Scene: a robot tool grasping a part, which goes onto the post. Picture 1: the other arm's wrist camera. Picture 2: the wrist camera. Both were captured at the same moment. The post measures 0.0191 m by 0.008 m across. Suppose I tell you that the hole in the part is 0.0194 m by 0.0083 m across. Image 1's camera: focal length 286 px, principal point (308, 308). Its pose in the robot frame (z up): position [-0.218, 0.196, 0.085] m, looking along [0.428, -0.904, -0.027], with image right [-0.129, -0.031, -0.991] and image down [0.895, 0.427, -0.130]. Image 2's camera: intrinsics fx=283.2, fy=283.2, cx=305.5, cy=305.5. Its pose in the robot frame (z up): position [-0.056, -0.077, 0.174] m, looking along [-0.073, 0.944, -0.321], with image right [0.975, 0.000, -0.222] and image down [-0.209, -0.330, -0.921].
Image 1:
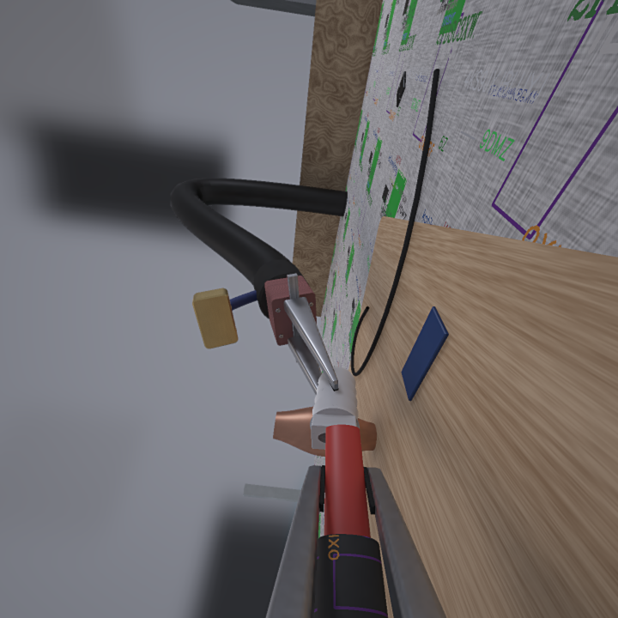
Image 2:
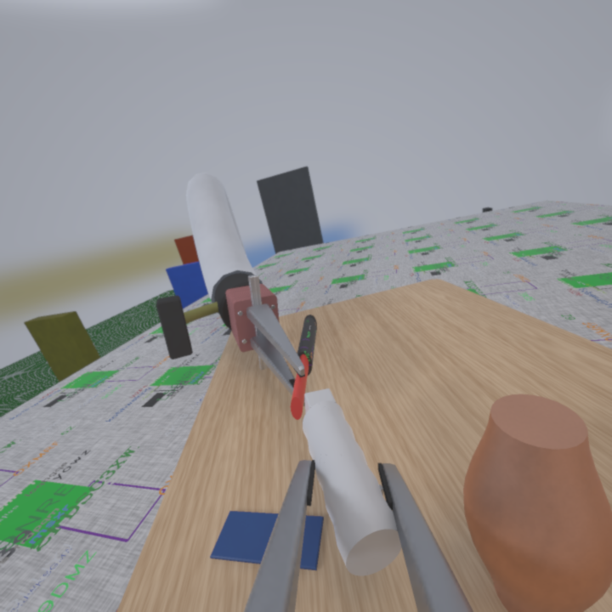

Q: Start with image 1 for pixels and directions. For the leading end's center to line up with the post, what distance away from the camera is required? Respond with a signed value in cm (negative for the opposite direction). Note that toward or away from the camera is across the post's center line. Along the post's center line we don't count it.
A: -1.4
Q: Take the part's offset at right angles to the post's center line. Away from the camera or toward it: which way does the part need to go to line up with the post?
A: toward
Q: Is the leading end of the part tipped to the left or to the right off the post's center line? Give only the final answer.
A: left
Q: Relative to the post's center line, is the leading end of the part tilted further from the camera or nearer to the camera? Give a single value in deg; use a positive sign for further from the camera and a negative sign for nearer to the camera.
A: -18.7
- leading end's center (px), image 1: (333, 438)
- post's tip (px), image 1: (342, 429)
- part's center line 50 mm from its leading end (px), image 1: (336, 397)
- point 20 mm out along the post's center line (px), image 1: (341, 401)
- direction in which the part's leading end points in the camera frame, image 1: [-0.12, 0.20, -0.97]
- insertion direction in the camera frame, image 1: [-0.06, 0.51, -0.86]
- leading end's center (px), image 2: (317, 407)
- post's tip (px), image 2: (296, 408)
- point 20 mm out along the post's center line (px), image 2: (292, 432)
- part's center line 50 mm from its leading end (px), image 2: (346, 480)
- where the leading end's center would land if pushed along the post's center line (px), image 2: (318, 402)
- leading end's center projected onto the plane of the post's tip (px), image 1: (333, 444)
